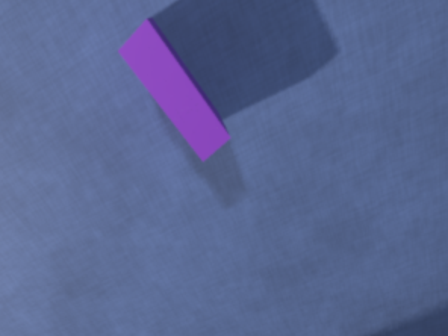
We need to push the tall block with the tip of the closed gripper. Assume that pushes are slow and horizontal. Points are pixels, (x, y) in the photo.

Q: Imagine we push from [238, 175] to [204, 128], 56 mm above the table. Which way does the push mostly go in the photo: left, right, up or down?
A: up

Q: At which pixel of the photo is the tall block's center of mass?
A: [176, 86]

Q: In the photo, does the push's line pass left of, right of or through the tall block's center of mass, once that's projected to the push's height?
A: Through it

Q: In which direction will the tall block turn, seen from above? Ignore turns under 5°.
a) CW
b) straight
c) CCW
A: b
